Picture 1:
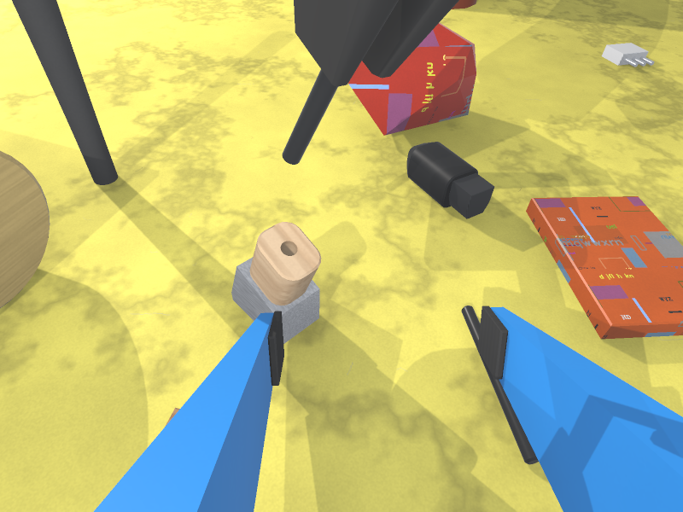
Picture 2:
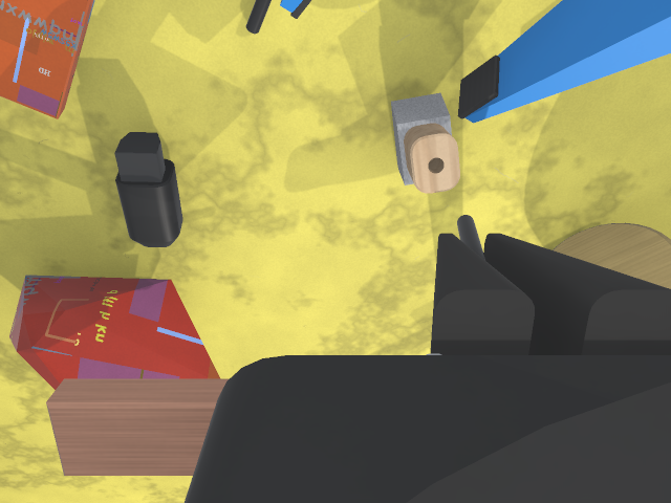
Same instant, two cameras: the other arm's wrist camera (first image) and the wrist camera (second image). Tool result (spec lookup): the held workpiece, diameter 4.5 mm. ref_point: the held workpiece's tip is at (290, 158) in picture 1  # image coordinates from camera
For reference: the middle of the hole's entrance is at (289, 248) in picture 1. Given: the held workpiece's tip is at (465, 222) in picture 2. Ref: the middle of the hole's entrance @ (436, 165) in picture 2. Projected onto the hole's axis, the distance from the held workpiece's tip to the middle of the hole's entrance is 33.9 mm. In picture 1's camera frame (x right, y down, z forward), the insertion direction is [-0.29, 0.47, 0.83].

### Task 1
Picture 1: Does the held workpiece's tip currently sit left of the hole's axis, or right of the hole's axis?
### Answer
Left
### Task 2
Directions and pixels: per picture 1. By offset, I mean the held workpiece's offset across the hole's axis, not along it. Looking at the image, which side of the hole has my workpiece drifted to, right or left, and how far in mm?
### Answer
Left, 7.3 mm
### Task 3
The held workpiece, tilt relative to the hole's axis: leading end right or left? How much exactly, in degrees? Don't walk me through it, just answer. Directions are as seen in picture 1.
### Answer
Left, 7°
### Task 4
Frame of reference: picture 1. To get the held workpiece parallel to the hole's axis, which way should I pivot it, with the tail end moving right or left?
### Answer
Left
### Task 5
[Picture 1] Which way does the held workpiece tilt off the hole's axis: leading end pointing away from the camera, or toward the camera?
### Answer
Toward
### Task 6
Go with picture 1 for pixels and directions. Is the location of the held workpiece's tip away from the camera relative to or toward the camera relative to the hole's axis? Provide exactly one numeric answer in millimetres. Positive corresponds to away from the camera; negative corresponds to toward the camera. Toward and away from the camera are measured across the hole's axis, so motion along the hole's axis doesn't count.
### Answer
3.2
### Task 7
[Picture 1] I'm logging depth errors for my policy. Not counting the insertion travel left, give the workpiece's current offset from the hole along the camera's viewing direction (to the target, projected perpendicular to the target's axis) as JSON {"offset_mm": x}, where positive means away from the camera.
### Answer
{"offset_mm": 3.2}
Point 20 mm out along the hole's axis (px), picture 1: (303, 211)
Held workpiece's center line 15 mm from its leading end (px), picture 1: (312, 112)
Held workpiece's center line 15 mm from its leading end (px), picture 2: (469, 240)
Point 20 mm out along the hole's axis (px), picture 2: (447, 182)
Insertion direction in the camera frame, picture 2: [0.00, -0.38, 0.92]
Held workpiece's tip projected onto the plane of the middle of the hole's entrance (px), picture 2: (443, 187)
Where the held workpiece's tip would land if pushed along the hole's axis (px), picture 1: (269, 232)
